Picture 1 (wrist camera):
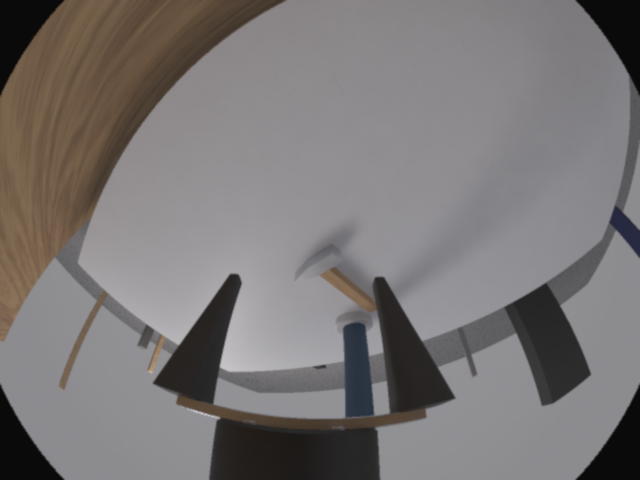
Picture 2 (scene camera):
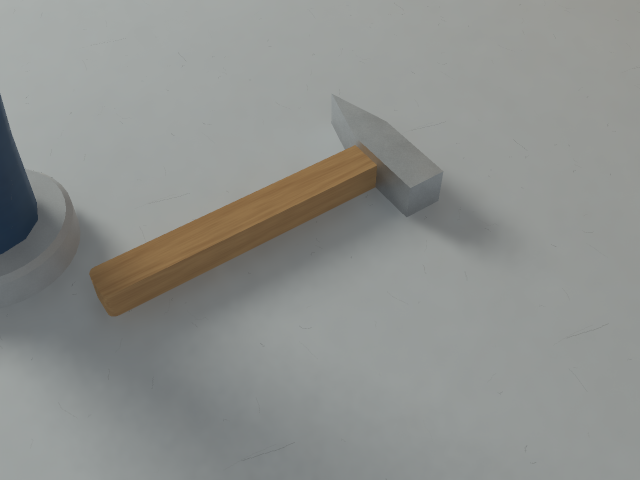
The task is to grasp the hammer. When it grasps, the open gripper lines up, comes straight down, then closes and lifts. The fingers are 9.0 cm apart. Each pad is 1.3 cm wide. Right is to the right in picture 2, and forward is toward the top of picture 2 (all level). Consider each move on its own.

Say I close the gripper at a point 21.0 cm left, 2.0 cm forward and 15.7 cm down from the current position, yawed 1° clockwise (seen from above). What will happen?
A finger hits the hammer on the way in.

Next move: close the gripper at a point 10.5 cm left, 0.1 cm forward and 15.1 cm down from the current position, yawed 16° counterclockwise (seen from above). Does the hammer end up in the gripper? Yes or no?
No

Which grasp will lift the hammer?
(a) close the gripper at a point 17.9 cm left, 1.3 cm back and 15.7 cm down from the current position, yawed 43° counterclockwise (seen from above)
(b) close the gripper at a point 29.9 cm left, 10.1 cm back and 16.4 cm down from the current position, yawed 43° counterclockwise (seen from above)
(a)

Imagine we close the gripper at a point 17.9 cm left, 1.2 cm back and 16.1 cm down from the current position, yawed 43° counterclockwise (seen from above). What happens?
It's held firmly, and lifts cleanly.

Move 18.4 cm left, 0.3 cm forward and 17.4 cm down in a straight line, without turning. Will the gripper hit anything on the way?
Yes.

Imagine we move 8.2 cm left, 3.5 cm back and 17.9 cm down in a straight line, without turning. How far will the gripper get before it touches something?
About 18.8 cm
